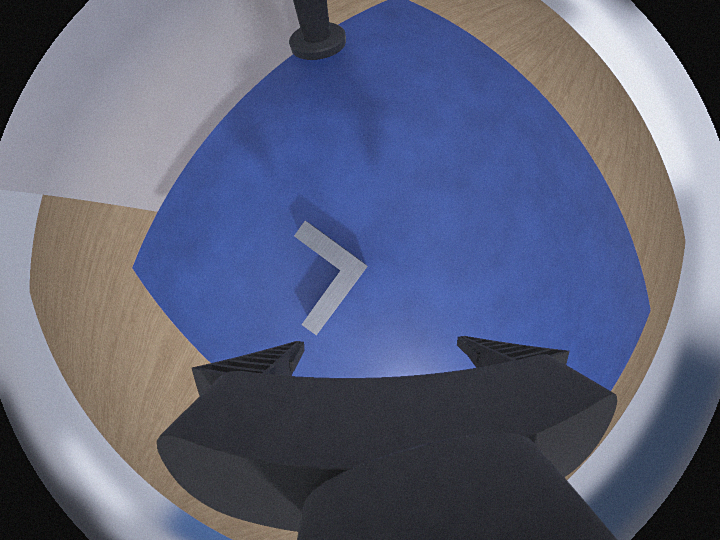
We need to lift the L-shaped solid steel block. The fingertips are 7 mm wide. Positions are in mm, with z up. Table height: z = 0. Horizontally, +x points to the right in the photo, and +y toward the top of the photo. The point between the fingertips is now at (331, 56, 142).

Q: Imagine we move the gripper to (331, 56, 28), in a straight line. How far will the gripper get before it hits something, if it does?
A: About 109 mm

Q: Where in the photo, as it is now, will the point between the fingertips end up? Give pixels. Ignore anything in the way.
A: (372, 305)

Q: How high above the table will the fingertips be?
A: 28 mm

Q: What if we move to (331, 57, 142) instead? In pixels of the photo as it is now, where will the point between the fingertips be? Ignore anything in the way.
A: (383, 343)

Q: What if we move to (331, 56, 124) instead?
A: (380, 336)

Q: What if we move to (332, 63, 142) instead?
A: (384, 335)

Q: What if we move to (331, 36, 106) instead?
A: (377, 350)
